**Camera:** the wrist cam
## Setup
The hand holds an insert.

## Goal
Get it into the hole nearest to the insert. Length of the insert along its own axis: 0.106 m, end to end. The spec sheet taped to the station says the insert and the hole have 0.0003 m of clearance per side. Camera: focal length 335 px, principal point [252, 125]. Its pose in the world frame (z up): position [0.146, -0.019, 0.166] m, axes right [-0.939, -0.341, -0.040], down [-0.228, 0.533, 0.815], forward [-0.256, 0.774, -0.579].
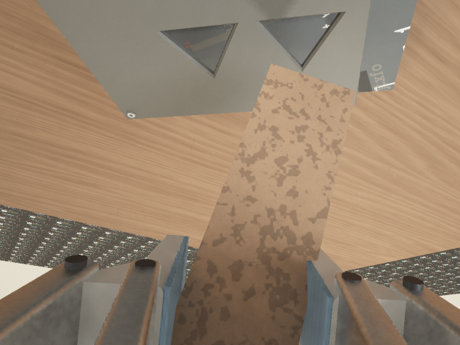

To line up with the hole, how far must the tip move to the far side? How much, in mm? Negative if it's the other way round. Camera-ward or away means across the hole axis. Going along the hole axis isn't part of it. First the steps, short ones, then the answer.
Tip at [307, 91], hole at [300, 37]
Gap along the axis ≈ 27.3 mm
Pushed straight in, it lands at [303, 44]
Its miss has a component of 7.7 px to the far side
Scale that way ≈ 1.78 px/mm
Offset = 7.7 / 1.78 = 4.3 mm
=> -4.3

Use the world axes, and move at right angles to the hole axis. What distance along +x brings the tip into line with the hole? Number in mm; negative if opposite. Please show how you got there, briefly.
Move right ≈ -1.3 mm, along [-0.87, -0.50, 0.00]
Move to the far side ≈ -4.3 mm, along [-0.50, 0.87, 0.00]
x: -1.3 × -0.87 + -4.3 × -0.5 = 3.3 mm
=> +3.3

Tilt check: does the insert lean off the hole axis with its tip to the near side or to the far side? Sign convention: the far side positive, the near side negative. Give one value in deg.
-4

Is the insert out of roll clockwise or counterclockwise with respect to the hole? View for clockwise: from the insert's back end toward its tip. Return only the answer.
Clockwise

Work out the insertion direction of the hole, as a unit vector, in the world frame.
[0.00, 0.00, -1.00]

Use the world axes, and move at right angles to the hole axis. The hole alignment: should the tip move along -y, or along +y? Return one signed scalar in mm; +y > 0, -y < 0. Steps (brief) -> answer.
Move right ≈ -1.3 mm, along [-0.87, -0.50, 0.00]
Move to the far side ≈ -4.3 mm, along [-0.50, 0.87, 0.00]
y: -1.3 × -0.5 + -4.3 × 0.87 = -3.1 mm
=> -3.1

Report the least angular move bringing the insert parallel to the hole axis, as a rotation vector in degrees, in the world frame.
[12, -13, 0]
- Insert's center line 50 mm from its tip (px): [269, 211]
